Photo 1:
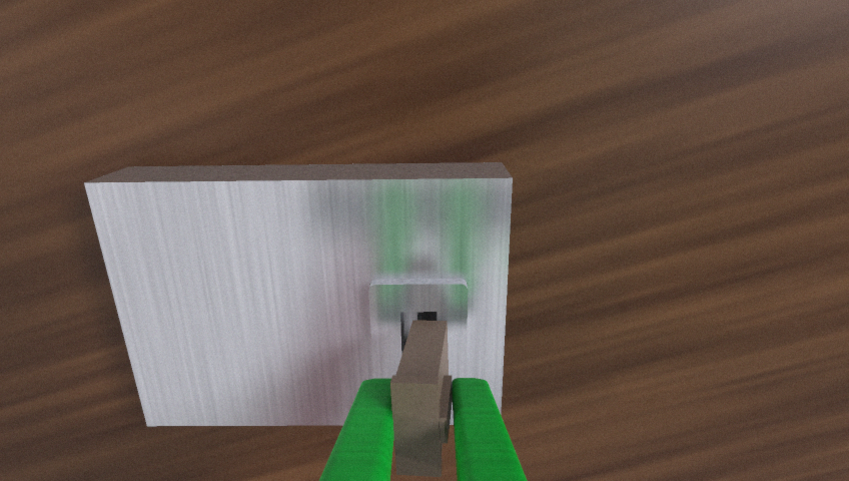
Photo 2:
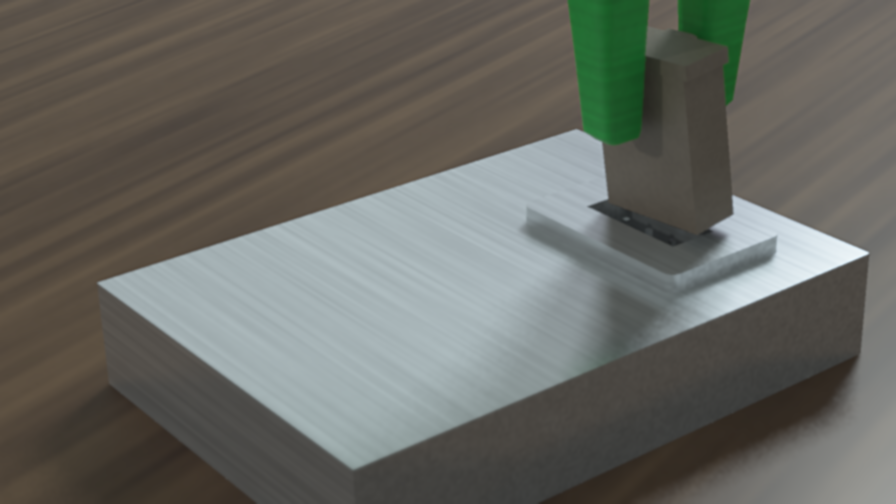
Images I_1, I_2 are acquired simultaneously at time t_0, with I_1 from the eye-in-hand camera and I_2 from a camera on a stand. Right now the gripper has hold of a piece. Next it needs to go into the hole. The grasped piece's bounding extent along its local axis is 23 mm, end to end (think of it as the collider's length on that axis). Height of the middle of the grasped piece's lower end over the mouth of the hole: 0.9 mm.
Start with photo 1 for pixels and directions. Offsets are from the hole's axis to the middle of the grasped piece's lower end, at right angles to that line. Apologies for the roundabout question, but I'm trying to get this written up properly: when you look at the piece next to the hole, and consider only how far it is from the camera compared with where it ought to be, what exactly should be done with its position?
Move it closer to the camera

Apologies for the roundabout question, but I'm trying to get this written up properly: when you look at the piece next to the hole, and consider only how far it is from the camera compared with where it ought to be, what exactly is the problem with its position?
It's too far from the camera

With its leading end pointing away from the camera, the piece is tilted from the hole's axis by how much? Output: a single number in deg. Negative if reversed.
2.8

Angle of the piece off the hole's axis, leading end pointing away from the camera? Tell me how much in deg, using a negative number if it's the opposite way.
2.8

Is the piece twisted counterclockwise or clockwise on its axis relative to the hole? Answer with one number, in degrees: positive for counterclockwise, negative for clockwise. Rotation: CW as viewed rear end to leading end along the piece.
1.8

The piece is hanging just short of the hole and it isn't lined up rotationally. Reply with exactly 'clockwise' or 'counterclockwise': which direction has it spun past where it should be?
counterclockwise

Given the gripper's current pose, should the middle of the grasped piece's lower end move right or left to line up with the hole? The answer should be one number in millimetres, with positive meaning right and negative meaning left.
-2.5

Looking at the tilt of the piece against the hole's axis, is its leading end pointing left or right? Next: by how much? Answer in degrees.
6.2° right
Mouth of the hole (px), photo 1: (419, 347)
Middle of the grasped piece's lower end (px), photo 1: (431, 355)
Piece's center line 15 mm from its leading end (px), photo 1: (422, 400)
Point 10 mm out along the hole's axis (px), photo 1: (418, 377)
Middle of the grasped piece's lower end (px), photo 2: (670, 210)
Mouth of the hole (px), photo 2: (649, 218)
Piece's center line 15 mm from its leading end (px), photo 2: (660, 101)
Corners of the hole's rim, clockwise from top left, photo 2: (586, 206), (626, 192), (714, 231), (672, 246)
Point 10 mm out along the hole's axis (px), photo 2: (651, 145)
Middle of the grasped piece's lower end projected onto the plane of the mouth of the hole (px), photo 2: (670, 216)
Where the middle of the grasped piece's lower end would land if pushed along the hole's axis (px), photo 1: (431, 352)

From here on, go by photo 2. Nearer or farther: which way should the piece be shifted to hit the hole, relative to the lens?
Nearer

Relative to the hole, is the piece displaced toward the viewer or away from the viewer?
Away from the viewer
